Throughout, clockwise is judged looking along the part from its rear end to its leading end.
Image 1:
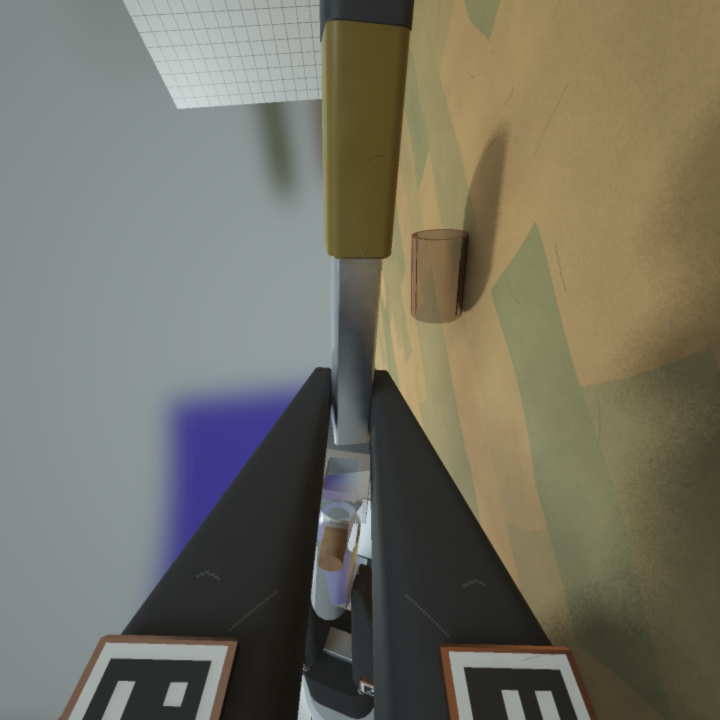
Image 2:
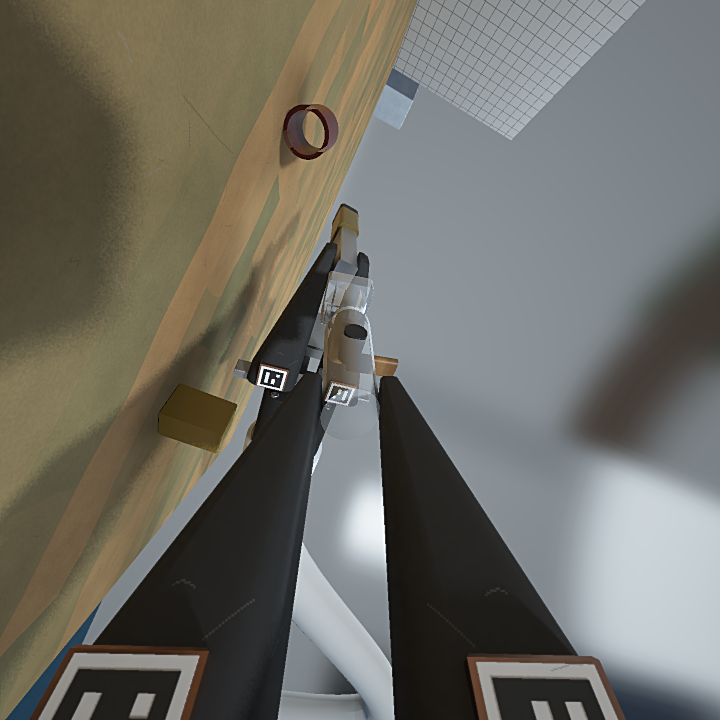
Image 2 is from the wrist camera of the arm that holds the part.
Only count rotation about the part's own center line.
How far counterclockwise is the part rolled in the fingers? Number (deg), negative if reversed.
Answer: -11.6
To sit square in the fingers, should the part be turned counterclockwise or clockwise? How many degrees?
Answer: Counterclockwise, 11.6 degrees
